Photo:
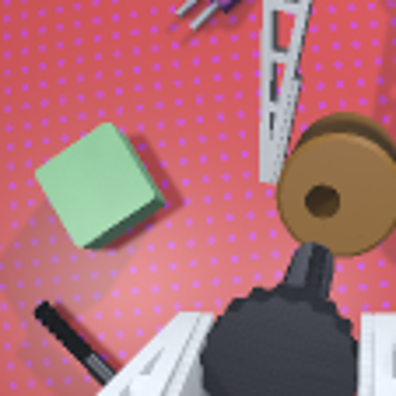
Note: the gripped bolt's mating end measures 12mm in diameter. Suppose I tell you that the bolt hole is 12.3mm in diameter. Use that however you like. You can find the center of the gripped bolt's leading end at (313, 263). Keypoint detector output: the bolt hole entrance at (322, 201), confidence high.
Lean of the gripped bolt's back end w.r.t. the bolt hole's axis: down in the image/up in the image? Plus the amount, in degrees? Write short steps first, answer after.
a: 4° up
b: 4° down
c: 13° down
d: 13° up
Tip at (313, 263)
50 mm back along its center line: (293, 325)
If it were straight, that would be at (295, 339)
The difference has a component of 13.6 px up in the image
At about 4.42 px/mm, that's 13.6 / 4.42 = 3.1 mm
Its back end leans asin(3.1 / 50) = 4° that way, so its tip points down in the image
Final answer: a
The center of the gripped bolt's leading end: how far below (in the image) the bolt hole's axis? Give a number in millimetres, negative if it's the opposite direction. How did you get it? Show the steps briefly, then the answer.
Tip at (313, 263), bolt hole at (322, 201)
Gap along the axis ≈ 64.0 mm
Pushed straight in, it lands at (327, 204)
Its miss has a component of 2.5 px down in the image
Scale that way ≈ 2.8 px/mm
Offset = 2.5 / 2.8 = 0.9 mm
Final answer: 0.9
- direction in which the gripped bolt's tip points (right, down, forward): [0.03, -0.29, 0.96]
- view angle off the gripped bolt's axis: 16°
